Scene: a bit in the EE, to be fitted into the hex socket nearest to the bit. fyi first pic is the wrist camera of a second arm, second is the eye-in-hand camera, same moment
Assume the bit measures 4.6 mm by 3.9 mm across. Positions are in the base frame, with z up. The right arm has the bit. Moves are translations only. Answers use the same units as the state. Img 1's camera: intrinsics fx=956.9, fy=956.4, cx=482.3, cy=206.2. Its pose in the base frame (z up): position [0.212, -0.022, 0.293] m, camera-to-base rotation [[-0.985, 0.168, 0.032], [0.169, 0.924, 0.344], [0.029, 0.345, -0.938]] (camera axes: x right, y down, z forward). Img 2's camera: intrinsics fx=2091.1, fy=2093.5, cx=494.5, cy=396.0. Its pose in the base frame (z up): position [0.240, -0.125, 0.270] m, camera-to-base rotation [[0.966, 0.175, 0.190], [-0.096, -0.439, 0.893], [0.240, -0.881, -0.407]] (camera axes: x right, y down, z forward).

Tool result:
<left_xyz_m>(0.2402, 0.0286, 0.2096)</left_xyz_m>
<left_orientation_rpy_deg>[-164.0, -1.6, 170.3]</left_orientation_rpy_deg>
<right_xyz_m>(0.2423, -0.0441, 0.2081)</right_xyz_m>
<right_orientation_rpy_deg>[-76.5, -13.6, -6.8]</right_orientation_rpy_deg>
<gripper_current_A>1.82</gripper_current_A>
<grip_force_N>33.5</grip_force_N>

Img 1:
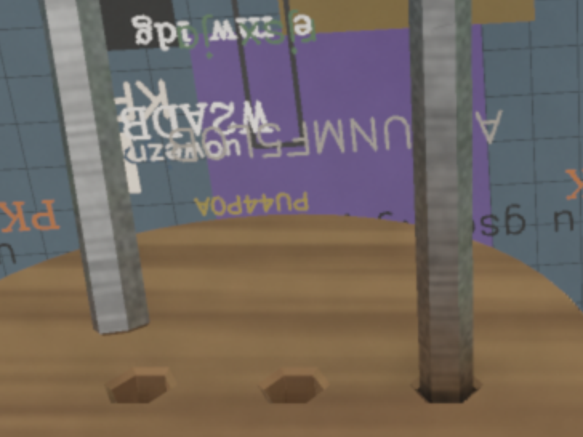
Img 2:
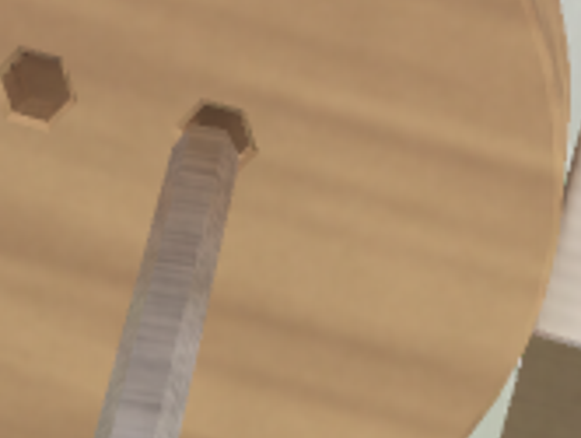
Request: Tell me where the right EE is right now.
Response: (0.2423, -0.0441, 0.2081)

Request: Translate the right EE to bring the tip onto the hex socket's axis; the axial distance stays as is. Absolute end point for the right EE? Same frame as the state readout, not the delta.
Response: (0.2419, -0.0441, 0.2071)
